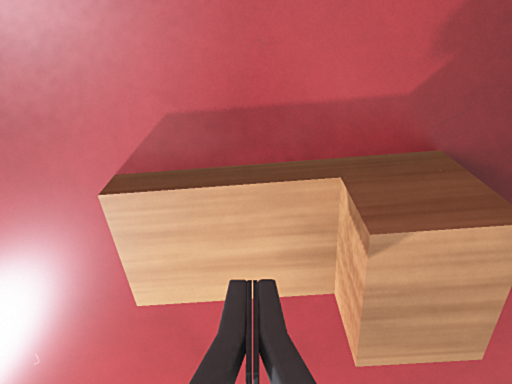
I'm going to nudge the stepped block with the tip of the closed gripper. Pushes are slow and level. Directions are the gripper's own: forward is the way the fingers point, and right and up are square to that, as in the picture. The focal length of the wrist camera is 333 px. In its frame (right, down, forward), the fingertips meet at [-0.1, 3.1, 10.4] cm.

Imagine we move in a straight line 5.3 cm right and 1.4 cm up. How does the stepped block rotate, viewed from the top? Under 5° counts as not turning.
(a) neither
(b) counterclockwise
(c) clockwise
c

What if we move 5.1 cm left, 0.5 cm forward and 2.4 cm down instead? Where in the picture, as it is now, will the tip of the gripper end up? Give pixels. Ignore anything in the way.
[108, 330]

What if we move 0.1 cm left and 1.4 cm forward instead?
[248, 261]

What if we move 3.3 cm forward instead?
[252, 229]

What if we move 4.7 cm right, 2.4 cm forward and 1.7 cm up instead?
[386, 205]

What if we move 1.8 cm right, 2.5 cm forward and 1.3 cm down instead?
[298, 268]

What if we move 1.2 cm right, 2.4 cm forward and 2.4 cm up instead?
[288, 188]

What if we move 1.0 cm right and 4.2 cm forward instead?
[276, 216]
